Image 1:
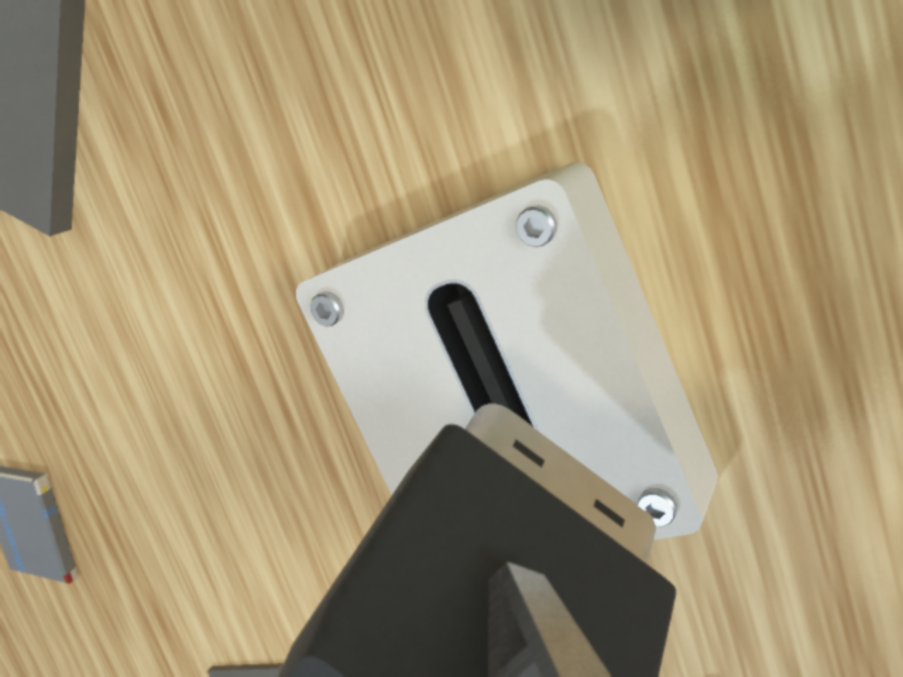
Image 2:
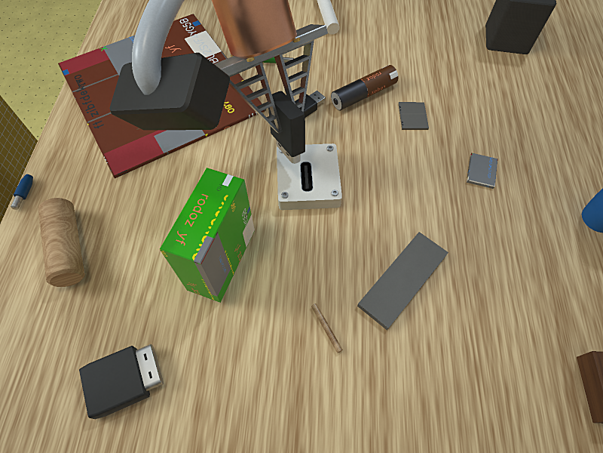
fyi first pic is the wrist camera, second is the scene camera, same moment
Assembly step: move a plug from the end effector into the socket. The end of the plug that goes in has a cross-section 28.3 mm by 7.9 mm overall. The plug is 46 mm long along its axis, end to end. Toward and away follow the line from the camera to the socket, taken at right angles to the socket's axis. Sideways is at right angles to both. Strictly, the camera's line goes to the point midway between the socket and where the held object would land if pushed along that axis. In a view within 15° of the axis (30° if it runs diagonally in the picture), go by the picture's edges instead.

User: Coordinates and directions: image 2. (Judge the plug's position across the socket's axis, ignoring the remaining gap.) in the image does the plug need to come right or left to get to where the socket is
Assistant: right

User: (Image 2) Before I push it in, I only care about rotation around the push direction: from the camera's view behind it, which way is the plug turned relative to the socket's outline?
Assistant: Counterclockwise

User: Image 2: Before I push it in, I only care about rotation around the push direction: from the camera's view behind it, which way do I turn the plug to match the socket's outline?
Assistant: Clockwise

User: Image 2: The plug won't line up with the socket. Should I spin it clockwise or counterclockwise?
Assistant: Spin it 29° clockwise.

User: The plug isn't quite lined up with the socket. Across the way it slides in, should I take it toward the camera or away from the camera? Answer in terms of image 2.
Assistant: toward

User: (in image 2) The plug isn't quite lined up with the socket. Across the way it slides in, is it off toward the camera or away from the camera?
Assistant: away

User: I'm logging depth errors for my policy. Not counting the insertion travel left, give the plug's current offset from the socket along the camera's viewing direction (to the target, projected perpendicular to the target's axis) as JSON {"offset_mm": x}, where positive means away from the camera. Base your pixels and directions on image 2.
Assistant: {"offset_mm": 12}

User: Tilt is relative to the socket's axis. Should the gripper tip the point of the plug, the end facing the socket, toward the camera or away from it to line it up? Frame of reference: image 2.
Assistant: Away from it

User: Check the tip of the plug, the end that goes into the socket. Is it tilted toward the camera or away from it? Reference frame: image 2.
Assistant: Toward the camera
